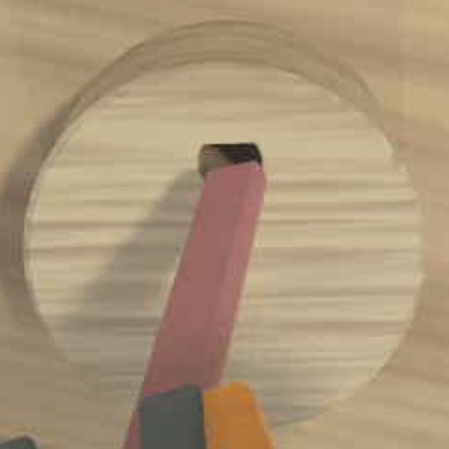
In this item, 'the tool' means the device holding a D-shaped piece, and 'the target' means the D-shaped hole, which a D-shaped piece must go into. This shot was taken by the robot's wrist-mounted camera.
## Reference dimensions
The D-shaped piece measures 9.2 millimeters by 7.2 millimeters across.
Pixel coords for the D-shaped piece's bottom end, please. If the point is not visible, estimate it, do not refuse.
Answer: (237, 178)
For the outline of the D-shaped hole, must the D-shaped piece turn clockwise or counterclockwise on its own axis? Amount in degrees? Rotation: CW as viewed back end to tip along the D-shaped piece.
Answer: clockwise, 16 deg
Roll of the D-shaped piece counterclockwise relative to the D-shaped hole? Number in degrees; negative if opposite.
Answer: 16
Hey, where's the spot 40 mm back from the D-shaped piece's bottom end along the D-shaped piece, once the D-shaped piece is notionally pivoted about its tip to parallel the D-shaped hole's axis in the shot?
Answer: (231, 283)
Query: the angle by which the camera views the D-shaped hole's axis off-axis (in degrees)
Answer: 18 deg
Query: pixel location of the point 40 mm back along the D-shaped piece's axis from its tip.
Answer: (191, 349)
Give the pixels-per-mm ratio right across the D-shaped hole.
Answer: 6.1
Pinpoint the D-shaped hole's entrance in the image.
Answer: (229, 163)
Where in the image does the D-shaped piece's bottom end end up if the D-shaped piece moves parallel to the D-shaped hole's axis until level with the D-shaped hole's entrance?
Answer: (239, 149)
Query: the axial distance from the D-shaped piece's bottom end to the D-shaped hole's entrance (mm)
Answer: 15 mm
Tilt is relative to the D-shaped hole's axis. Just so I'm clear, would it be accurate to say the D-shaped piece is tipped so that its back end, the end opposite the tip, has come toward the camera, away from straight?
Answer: No
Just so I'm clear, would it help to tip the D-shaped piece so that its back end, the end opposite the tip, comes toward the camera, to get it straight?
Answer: Yes
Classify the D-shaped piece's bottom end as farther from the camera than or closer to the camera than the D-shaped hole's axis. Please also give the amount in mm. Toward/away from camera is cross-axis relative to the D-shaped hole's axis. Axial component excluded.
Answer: closer, 2 mm
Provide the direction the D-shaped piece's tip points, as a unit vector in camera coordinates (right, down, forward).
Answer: [0.17, -0.55, 0.82]
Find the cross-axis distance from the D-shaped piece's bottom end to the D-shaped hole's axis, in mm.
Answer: 3 mm
